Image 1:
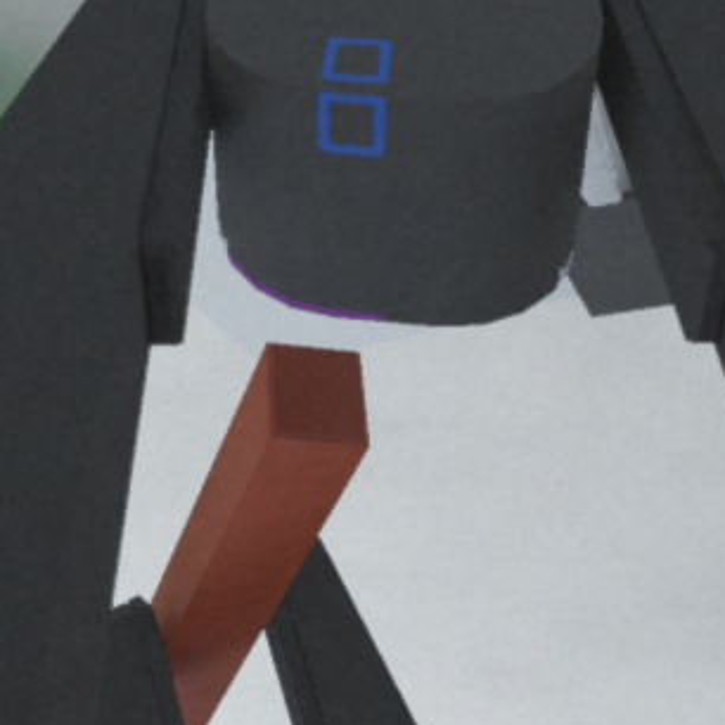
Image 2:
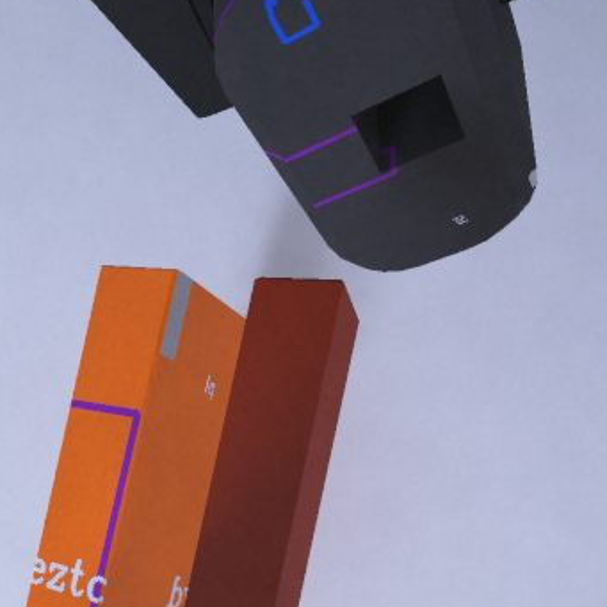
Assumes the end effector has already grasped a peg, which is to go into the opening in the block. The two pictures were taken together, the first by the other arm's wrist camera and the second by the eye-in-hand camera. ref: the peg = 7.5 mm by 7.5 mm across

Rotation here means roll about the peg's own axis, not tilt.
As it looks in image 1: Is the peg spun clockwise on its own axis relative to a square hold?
Yes
